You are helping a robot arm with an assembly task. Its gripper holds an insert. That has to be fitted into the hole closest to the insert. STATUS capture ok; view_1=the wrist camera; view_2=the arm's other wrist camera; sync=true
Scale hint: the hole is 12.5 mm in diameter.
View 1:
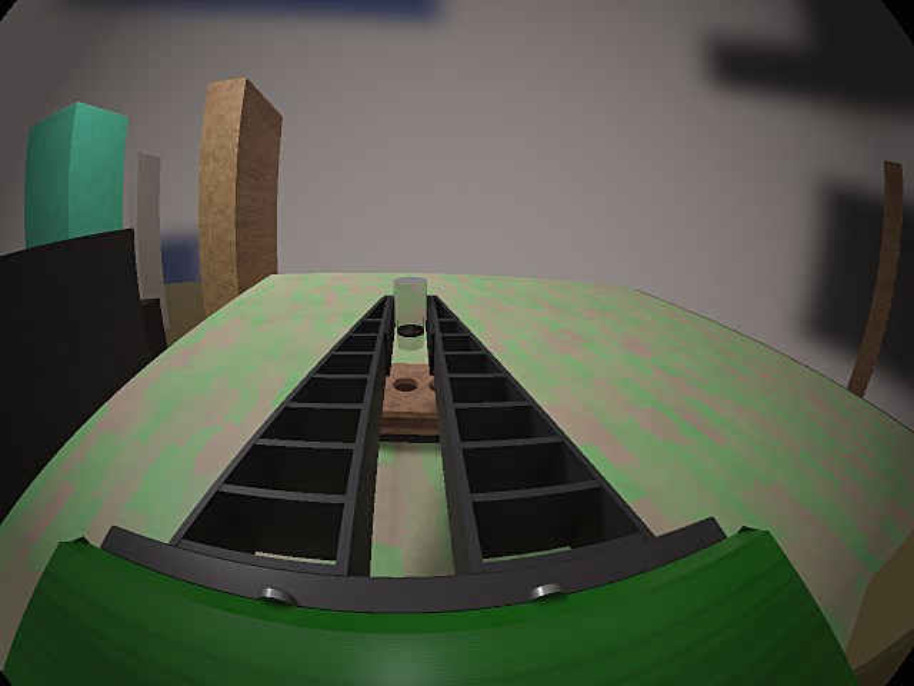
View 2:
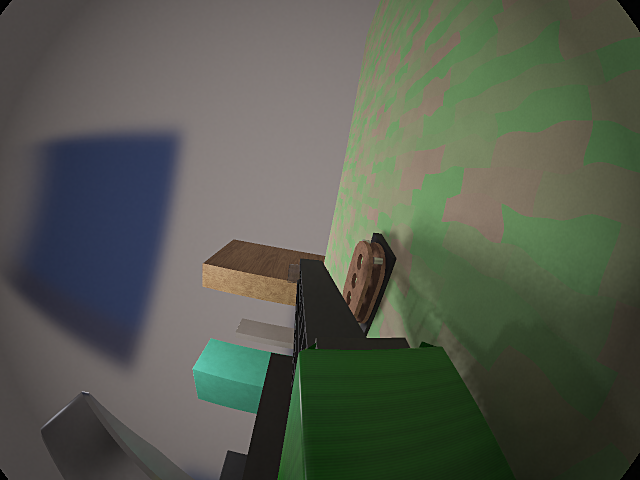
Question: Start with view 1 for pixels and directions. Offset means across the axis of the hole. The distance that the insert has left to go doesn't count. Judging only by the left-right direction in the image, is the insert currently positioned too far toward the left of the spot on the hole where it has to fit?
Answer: No

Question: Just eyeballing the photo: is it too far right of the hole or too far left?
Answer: It's too far right.

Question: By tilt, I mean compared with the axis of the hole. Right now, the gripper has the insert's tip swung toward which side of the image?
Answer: Right

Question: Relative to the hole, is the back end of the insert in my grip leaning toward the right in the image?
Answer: No

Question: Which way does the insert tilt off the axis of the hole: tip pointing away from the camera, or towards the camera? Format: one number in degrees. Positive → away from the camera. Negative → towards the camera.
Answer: -2.8
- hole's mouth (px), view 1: x=405, y=384
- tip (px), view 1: x=410, y=345
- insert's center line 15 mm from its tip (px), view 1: x=410, y=313
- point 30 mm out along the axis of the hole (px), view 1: x=406, y=328
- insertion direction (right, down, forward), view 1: [-0.08, 0.89, 0.45]
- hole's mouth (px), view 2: x=354, y=280
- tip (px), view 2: x=327, y=277
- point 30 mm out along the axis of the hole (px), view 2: x=317, y=276
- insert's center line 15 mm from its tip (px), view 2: x=307, y=275
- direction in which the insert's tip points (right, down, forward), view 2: [0.99, 0.12, 0.07]
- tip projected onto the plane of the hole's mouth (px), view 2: x=355, y=280
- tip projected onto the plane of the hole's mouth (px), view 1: x=409, y=387
